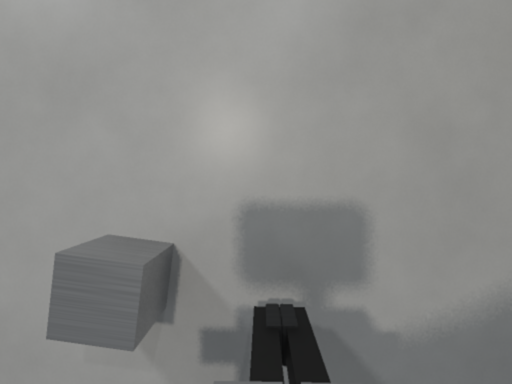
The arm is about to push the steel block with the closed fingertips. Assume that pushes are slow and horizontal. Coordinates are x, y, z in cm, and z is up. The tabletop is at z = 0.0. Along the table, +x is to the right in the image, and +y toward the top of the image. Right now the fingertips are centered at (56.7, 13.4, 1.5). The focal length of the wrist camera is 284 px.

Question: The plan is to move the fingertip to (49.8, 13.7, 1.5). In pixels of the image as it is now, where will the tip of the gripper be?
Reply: (147, 315)

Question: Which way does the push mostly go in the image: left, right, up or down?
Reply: left

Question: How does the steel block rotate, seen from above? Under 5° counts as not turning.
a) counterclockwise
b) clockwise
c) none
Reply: b
